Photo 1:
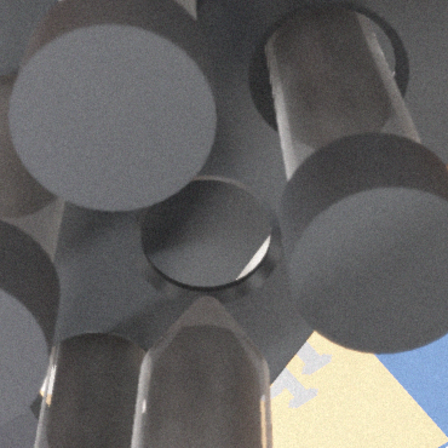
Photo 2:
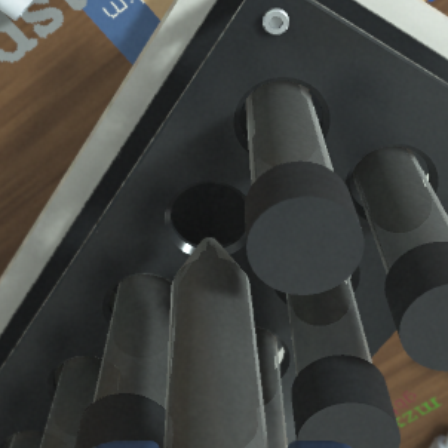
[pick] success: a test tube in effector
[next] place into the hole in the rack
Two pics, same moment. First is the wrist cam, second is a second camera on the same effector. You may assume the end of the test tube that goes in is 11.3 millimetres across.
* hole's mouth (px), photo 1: (206, 242)
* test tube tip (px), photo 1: (207, 308)
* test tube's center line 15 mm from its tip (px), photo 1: (203, 418)
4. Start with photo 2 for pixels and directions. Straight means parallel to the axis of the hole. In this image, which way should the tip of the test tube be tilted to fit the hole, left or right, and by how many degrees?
Right, 2 degrees
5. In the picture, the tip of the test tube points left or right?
left
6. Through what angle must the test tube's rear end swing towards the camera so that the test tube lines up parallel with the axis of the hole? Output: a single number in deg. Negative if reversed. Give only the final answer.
1
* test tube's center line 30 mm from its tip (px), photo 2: (214, 409)
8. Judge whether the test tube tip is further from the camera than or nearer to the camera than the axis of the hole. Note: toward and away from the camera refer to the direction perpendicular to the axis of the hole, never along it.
nearer
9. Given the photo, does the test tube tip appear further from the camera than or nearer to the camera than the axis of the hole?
nearer
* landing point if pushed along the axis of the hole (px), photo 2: (210, 212)
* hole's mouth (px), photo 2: (209, 220)
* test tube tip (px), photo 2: (209, 244)
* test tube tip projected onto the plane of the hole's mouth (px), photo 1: (205, 255)
